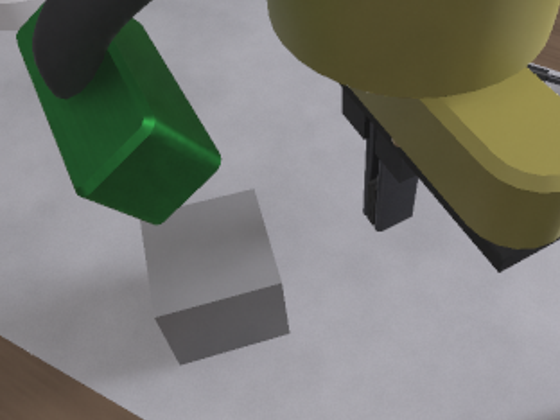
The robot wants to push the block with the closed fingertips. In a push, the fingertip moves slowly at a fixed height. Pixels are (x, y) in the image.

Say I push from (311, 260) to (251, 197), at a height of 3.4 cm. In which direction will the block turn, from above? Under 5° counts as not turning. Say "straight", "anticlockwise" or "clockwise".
anticlockwise
